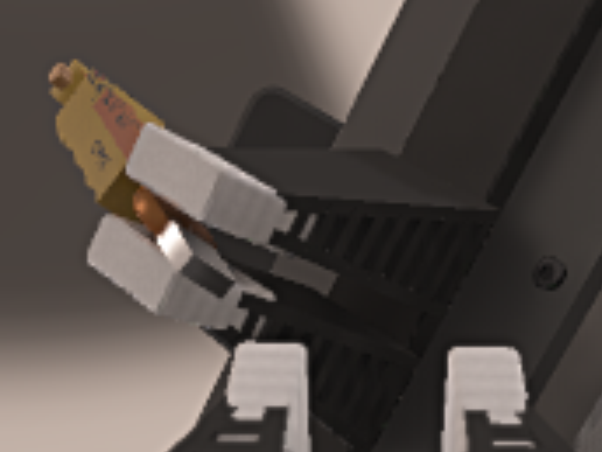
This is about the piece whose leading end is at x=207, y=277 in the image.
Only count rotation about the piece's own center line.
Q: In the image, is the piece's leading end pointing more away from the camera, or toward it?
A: toward
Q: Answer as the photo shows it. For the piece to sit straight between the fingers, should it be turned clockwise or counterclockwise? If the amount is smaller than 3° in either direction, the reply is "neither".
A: counterclockwise
